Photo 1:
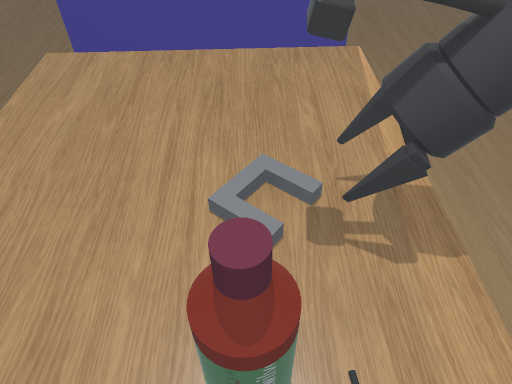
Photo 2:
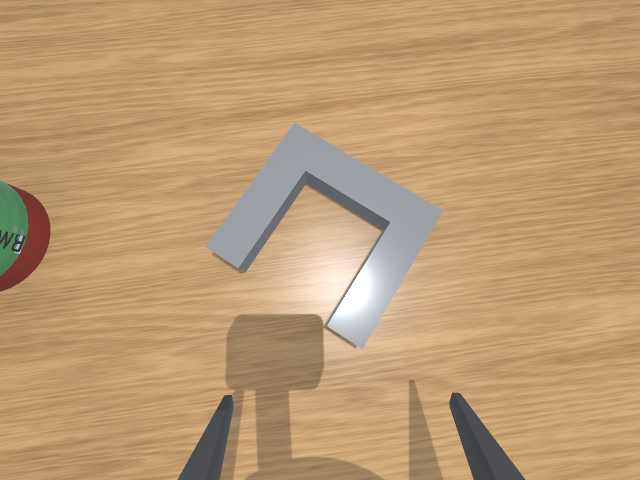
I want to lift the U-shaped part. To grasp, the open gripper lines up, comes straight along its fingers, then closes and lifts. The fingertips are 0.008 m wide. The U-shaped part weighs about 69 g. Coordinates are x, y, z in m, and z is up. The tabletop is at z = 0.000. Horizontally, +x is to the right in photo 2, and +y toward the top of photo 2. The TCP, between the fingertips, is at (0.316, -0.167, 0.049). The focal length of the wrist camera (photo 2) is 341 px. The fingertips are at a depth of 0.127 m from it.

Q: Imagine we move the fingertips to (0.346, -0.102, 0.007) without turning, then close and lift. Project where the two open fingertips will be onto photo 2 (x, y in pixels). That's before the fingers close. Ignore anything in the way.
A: (315, 248) and (467, 248)

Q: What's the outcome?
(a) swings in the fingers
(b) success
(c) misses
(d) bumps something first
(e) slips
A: b

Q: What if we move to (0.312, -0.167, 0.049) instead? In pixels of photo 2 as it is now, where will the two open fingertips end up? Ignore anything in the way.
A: (221, 399) and (439, 397)

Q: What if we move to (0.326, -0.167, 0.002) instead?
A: (274, 376) and (434, 374)
